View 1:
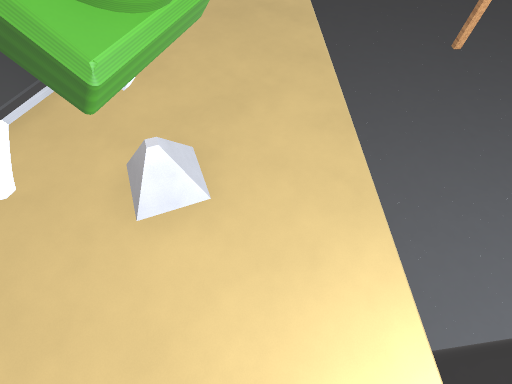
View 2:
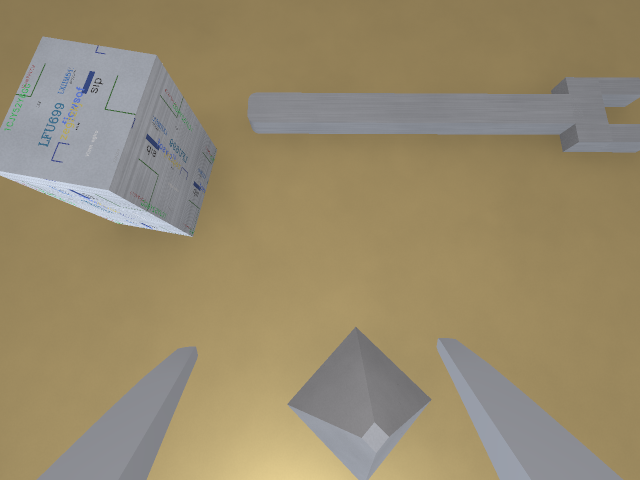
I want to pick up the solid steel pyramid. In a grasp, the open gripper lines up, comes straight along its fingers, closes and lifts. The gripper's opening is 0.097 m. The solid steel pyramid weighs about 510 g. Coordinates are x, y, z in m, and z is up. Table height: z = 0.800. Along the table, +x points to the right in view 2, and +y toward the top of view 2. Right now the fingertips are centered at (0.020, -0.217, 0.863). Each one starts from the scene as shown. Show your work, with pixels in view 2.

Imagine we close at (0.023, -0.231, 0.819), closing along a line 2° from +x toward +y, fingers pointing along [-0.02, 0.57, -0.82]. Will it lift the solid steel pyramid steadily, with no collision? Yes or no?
Open fingertips: (233, 366) and (413, 360)
Their height above the table: 0.019 m
Way in: clear.
The fingers overlap it by 0.037 m from their tips.
They meet a corner or a slope.
That's too steep for friction to hold.
Answer: No

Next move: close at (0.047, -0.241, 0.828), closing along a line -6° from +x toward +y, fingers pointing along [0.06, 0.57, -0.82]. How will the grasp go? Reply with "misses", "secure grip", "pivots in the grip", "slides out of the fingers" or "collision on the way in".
Open fingertips: (275, 377) and (469, 397)
Their height above the table: 0.028 m
Way in: clear.
The fingers overlap it by 0.026 m from their tips.
They meet a corner or a slope.
That's too steep for friction to hold.
Answer: slides out of the fingers
